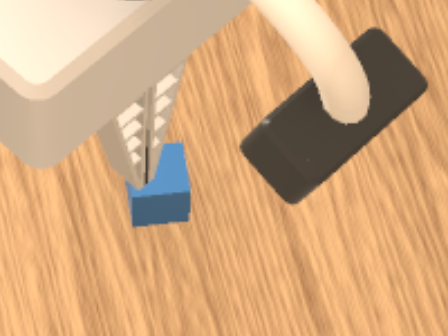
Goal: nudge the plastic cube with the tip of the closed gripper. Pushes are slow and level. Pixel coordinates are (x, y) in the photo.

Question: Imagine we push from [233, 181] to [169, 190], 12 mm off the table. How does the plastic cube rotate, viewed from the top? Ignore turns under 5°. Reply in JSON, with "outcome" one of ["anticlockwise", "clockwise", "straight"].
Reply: {"outcome": "clockwise"}
